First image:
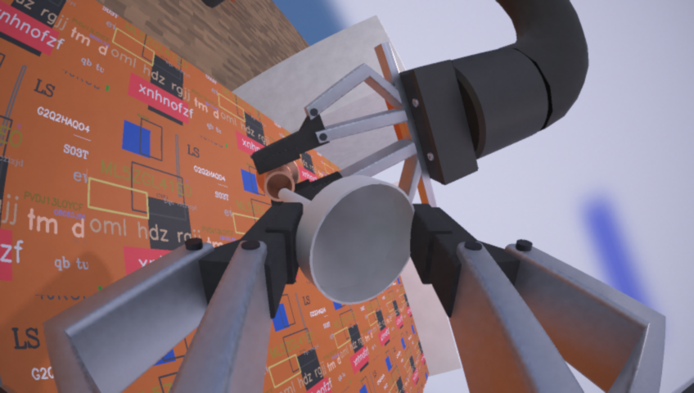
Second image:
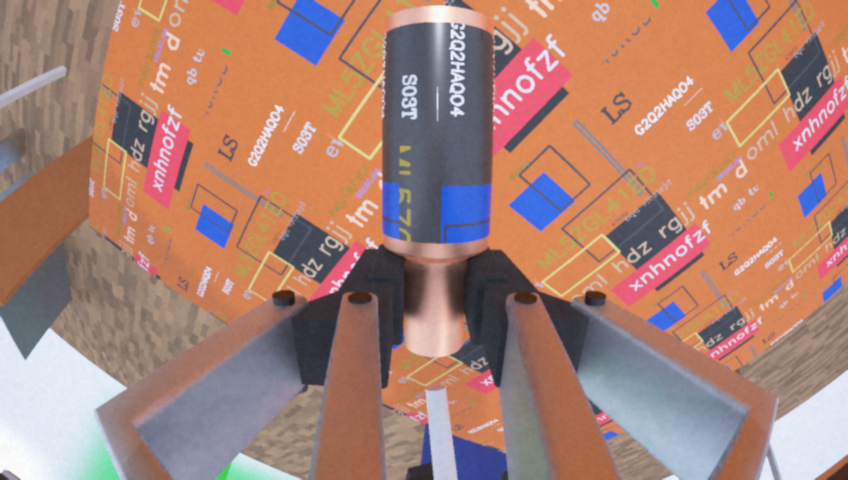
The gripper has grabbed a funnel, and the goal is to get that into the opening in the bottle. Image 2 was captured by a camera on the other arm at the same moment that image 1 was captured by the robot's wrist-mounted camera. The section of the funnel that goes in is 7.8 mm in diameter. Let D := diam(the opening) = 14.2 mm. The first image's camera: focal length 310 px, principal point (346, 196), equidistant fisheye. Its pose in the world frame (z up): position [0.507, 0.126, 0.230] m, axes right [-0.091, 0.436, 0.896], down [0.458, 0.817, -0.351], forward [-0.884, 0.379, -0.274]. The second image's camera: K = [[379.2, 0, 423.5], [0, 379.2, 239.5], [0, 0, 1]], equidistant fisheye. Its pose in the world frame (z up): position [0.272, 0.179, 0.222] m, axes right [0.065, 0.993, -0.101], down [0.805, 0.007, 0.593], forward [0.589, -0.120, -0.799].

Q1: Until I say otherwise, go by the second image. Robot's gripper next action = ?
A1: Swing the funnel's rear end 8 degrees left and 17 degrees to the far side, pivoting on its tip. Then slide it straight in.
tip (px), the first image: (284, 194)
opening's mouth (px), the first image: (279, 186)
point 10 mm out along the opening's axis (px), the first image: (280, 190)
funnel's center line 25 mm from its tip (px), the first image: (305, 207)
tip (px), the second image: (435, 387)
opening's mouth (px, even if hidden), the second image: (433, 341)
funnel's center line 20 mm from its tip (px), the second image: (441, 443)
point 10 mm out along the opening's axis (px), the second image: (432, 370)
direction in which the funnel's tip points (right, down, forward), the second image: [-0.11, -0.99, 0.06]
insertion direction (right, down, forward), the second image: [0.01, -0.97, -0.24]
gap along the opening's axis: 15.7 mm
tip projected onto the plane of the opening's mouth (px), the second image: (436, 344)
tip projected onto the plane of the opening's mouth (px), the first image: (282, 187)
